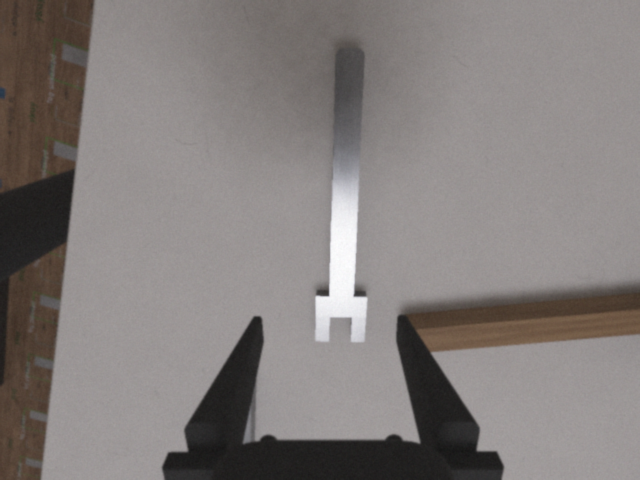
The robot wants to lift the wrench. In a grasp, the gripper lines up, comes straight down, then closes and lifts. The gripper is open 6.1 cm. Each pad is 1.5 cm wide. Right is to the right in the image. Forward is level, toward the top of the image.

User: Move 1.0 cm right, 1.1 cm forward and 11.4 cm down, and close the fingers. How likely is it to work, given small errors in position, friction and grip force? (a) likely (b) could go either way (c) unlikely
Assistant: a

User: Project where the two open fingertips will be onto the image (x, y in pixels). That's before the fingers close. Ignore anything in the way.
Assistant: [299, 224] and [384, 223]
